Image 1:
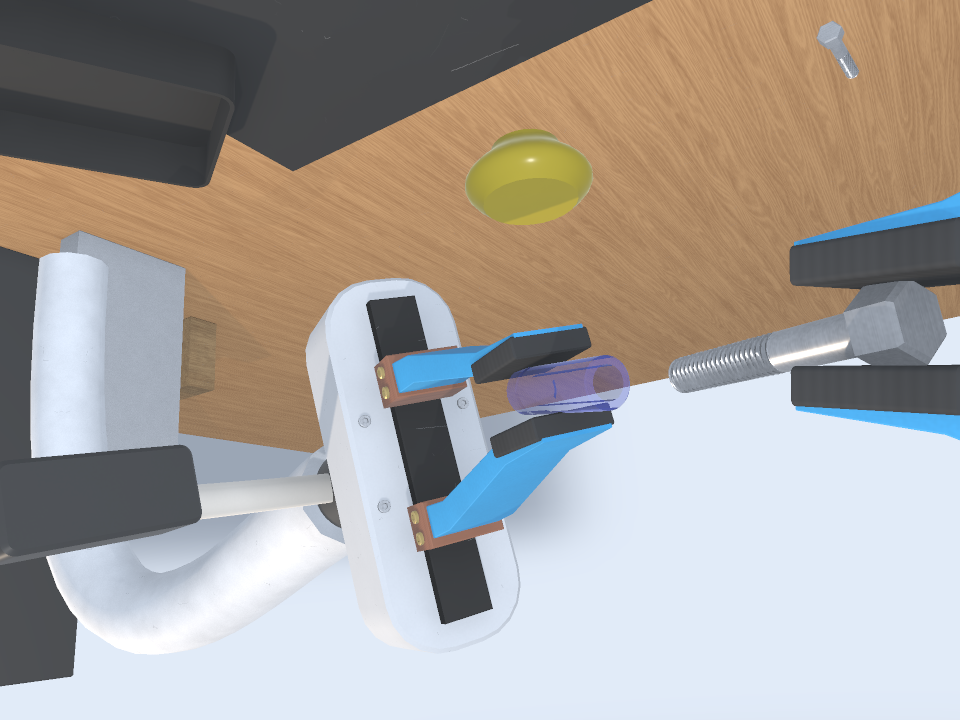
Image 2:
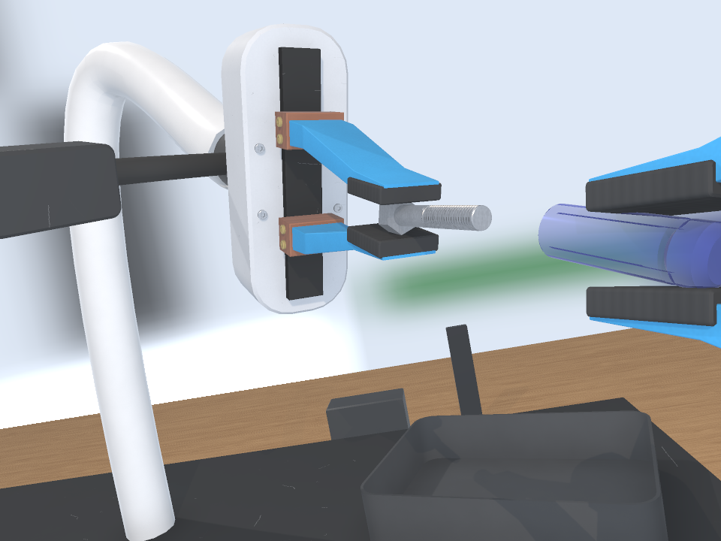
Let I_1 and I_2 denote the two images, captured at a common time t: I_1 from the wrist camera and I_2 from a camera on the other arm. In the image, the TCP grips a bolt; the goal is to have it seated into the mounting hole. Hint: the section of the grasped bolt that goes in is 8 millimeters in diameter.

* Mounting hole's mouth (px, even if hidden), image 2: (557, 230)
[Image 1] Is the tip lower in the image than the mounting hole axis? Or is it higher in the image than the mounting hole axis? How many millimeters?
0.2 mm lower
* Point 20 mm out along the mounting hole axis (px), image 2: (505, 221)
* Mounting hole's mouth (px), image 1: (608, 382)
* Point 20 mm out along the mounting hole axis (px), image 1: (661, 377)
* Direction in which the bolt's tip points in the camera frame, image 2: [0.45, 0.10, -0.89]
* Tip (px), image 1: (681, 375)
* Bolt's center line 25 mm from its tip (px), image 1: (772, 354)
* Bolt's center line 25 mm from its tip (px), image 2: (435, 216)
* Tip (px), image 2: (482, 218)
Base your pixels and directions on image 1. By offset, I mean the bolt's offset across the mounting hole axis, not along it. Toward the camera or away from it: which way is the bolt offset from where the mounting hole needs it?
Toward
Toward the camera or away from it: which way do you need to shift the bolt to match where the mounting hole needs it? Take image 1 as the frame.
Away
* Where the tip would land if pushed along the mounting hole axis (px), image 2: (553, 230)
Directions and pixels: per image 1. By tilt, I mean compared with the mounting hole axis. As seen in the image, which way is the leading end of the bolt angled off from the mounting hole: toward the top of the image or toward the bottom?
bottom
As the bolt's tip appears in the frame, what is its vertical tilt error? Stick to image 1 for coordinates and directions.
Tip tilted down
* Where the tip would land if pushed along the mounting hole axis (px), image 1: (603, 384)
